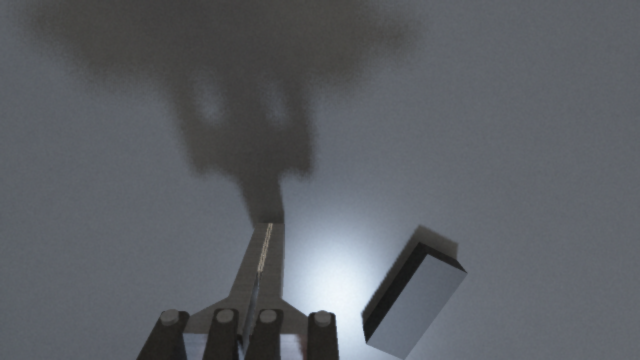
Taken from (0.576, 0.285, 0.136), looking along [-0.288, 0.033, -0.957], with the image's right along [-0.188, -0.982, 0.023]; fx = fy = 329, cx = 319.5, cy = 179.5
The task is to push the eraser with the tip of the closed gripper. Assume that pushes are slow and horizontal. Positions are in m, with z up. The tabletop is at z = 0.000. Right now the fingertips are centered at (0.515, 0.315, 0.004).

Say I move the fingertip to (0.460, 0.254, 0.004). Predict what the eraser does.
It slides, and turns counterclockwise by about 25° (seen from above).

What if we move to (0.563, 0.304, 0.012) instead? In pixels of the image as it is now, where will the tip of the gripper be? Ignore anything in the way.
(269, 127)

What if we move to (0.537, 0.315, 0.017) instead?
(253, 200)
